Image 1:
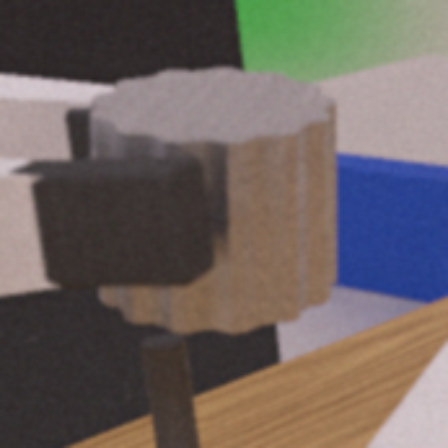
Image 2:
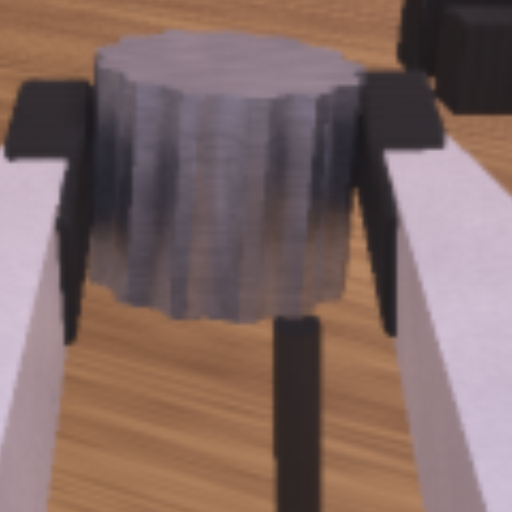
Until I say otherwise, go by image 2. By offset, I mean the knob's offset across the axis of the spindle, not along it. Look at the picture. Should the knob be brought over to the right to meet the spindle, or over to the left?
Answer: right

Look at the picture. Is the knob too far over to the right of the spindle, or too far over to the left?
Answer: left

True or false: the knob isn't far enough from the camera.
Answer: False

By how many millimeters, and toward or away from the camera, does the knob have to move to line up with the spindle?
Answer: 4.0 mm toward the camera.

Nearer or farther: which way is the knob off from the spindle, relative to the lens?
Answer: Farther

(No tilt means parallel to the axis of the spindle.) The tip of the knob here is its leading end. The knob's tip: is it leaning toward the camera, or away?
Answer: toward

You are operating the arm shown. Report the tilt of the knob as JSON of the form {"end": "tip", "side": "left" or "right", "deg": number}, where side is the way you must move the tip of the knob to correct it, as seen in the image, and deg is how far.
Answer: {"end": "tip", "side": "right", "deg": 5}
